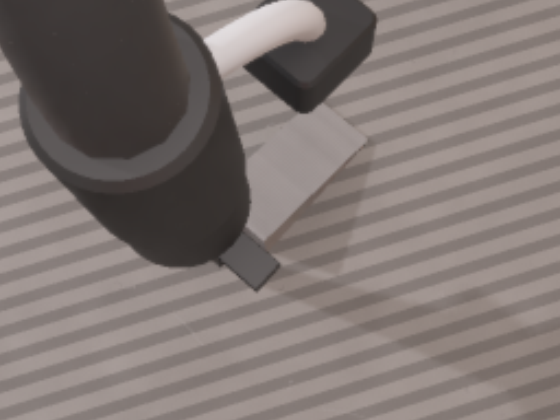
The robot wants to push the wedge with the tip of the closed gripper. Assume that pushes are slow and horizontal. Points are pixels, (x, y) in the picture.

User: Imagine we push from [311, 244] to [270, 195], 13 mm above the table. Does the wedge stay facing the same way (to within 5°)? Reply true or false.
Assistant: false
